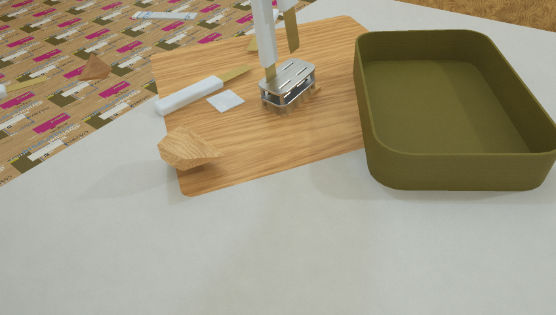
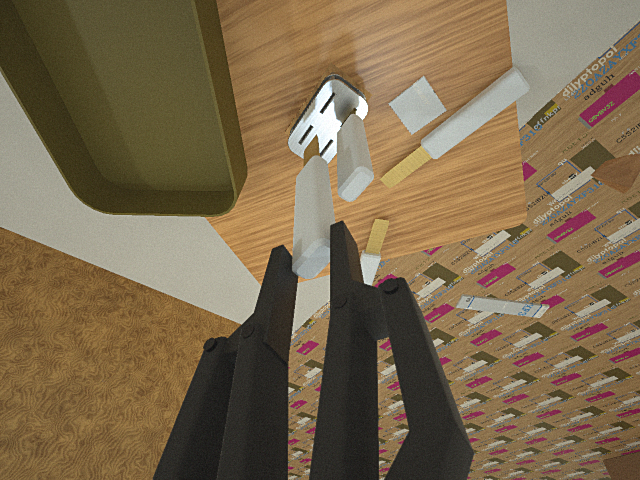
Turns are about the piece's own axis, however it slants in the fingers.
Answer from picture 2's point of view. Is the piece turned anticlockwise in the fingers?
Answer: yes
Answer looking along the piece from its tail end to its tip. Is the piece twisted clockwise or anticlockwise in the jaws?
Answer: anticlockwise
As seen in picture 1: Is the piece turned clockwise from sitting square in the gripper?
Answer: no
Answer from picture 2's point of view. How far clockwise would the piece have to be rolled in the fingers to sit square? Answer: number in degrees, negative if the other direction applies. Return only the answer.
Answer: +25
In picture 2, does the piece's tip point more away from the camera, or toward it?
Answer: away
